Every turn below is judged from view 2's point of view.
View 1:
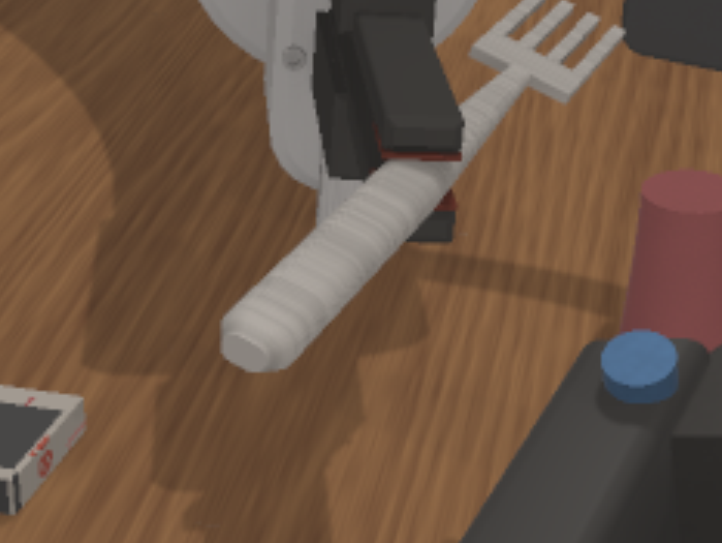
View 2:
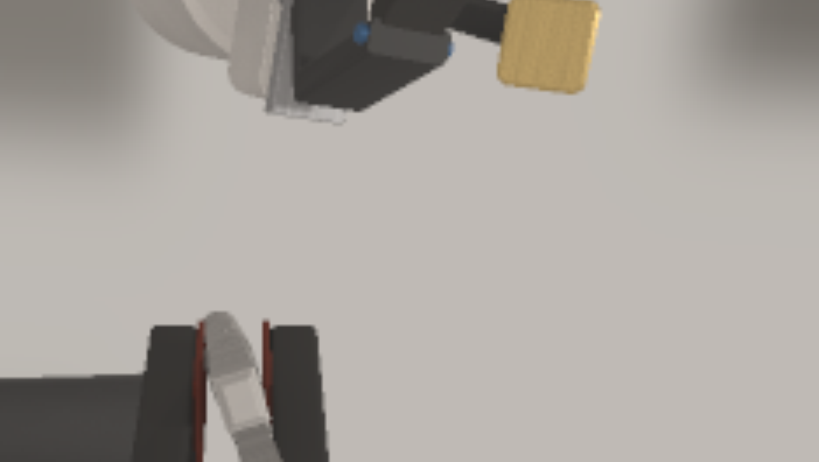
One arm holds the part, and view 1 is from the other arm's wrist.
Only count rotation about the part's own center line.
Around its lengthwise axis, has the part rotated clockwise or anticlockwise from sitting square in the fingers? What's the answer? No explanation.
anticlockwise
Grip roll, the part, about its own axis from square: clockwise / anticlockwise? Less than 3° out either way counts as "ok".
anticlockwise
